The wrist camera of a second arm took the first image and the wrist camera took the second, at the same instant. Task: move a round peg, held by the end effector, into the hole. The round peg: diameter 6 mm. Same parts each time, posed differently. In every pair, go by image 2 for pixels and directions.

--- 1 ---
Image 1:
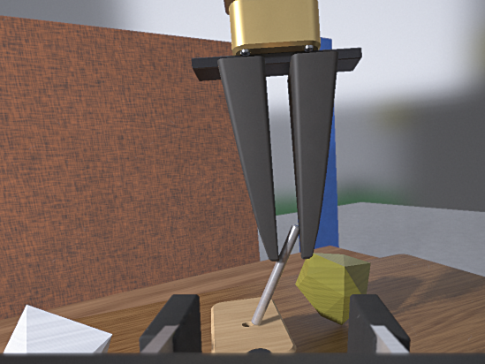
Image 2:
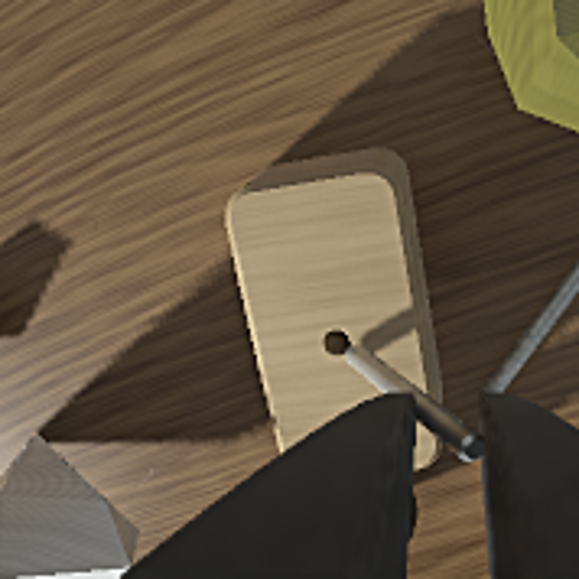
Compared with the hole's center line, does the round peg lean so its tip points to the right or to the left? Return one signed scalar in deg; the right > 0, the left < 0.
-24
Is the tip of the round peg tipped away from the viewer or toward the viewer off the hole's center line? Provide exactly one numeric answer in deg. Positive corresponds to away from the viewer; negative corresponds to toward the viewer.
11
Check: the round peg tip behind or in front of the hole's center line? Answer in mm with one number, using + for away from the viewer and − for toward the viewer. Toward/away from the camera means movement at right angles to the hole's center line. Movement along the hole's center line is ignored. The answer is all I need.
1.0
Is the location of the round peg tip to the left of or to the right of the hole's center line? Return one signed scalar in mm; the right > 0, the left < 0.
5.3
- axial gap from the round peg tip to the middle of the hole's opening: 1.1 mm

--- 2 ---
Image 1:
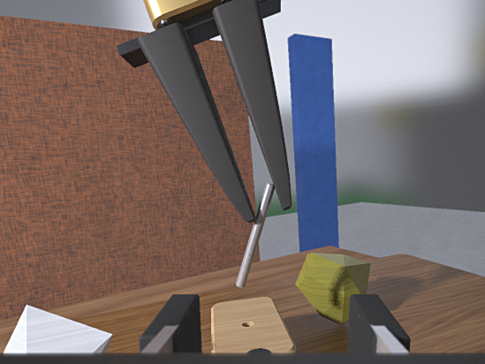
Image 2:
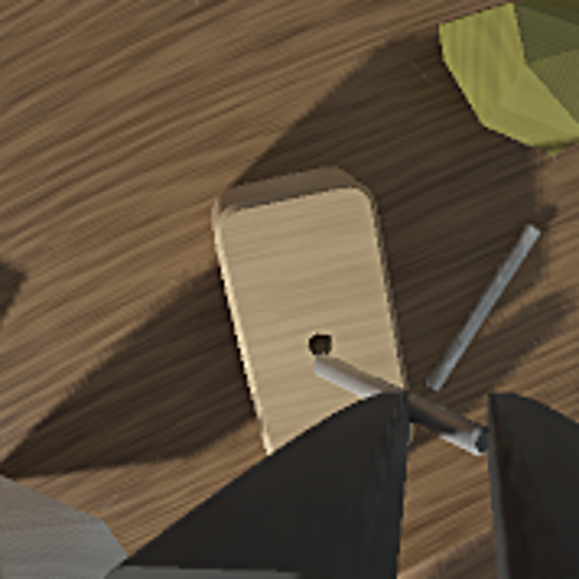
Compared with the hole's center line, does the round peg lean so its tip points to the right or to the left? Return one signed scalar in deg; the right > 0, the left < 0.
-21
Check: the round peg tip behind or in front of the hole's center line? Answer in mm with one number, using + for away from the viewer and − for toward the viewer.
-3.6
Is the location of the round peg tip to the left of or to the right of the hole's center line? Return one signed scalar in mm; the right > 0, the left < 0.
-2.0
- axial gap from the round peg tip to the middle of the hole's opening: 24.1 mm

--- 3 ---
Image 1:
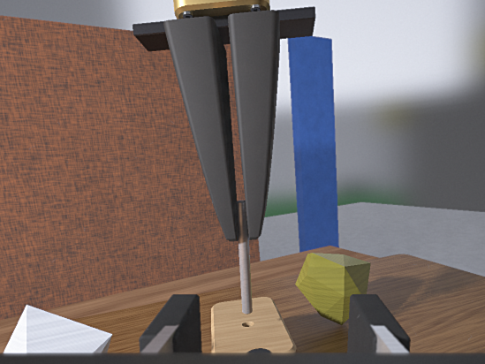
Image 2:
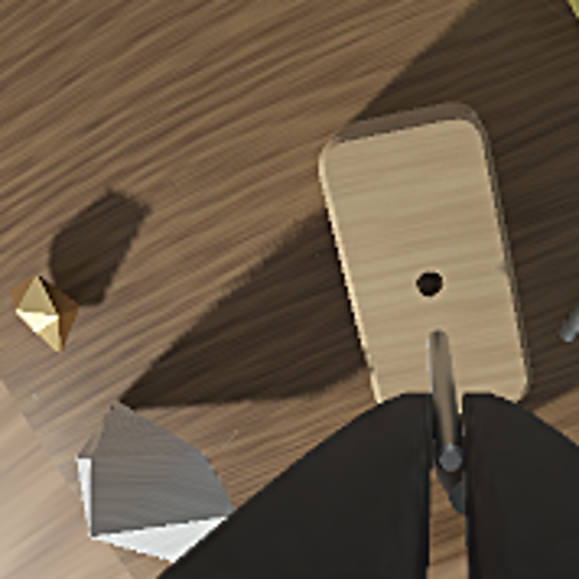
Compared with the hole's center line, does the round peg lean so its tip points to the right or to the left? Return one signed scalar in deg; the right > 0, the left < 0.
-2
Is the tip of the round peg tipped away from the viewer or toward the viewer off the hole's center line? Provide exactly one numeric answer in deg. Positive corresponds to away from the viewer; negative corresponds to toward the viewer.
-1
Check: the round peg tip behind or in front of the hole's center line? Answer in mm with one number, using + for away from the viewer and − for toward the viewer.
11.7
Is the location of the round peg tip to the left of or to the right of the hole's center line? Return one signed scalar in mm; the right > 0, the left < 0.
2.1
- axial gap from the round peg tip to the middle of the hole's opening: 12.7 mm

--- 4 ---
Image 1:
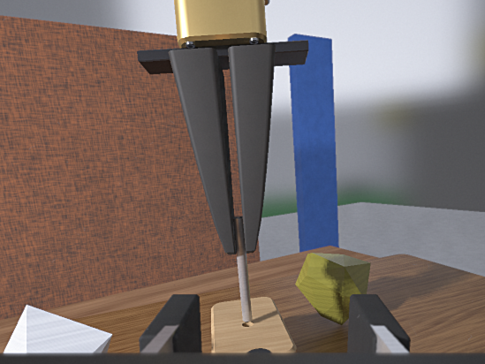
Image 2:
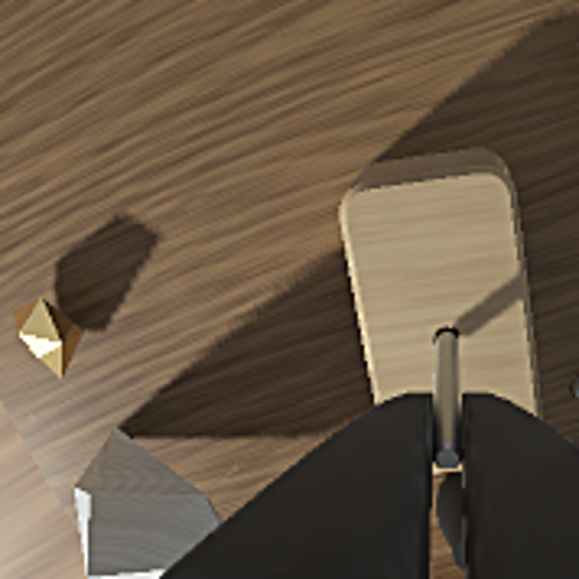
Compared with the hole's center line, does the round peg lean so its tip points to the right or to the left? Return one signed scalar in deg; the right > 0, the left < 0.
0
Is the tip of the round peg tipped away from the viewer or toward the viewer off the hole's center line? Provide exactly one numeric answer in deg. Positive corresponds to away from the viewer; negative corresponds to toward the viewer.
0
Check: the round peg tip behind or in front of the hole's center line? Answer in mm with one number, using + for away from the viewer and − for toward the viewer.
0.0
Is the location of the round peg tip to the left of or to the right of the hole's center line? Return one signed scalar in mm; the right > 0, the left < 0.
0.0
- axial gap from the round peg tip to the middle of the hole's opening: 2.2 mm

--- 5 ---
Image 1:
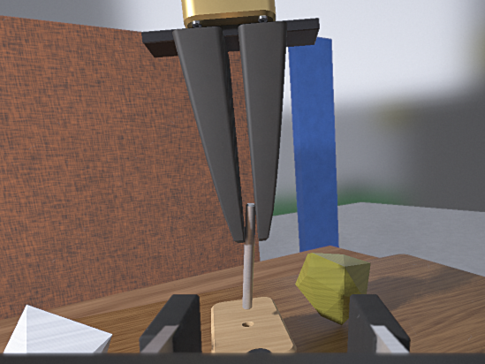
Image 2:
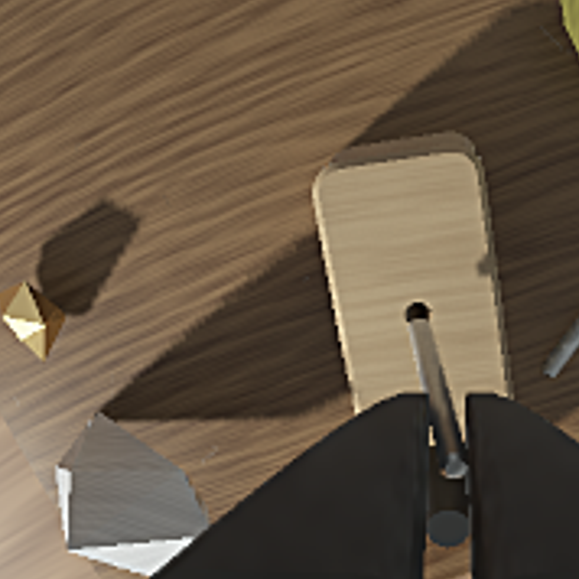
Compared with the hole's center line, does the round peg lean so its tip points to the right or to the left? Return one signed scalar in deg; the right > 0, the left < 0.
-7
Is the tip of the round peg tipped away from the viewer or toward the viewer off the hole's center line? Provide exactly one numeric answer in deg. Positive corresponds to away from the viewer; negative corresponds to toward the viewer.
-6
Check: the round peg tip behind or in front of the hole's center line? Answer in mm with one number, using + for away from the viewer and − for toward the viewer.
0.0
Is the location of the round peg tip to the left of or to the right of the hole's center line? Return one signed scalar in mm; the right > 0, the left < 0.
0.5
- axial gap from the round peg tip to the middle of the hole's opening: 10.7 mm

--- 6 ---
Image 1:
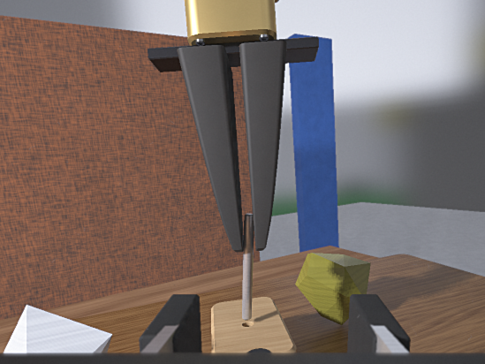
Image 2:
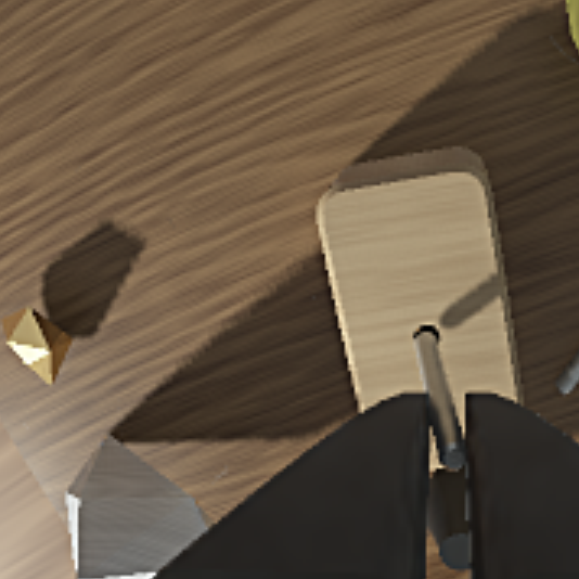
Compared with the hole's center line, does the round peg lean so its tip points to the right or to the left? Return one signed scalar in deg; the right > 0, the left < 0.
-6
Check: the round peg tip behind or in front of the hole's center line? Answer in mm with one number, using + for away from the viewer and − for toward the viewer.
0.0
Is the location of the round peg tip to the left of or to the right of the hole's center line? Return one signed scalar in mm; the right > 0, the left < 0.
-0.5
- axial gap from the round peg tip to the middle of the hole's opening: 3.6 mm
